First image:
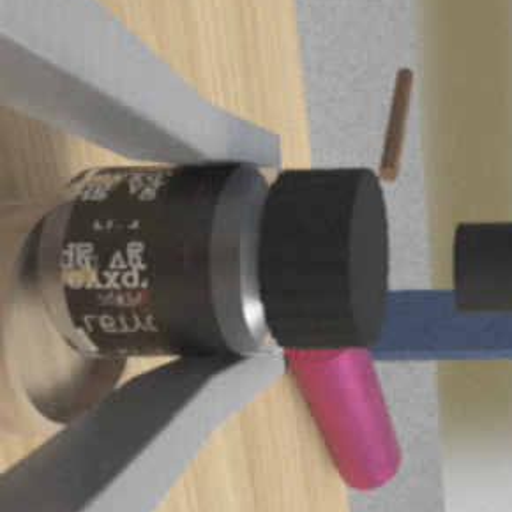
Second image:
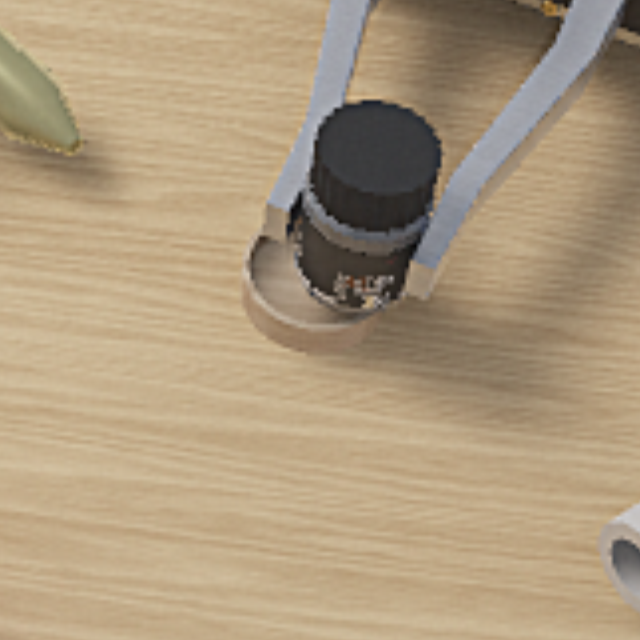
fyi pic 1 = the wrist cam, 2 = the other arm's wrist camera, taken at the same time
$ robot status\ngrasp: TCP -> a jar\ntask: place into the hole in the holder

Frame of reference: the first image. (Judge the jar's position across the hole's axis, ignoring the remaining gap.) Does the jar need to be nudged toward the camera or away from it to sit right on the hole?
Away from it
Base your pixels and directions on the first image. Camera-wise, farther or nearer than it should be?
Nearer
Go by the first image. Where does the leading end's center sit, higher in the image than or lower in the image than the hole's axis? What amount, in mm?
Higher, 7.9 mm
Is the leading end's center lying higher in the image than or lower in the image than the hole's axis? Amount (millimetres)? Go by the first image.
Higher, 7.9 mm
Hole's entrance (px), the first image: (81, 315)
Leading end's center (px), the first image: (88, 261)
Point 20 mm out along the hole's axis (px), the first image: (216, 313)
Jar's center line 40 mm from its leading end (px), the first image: (361, 257)
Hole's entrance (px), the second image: (317, 268)
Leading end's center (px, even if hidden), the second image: (353, 269)
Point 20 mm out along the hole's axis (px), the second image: (327, 211)
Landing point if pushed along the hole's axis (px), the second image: (352, 275)
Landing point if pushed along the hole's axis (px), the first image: (74, 261)
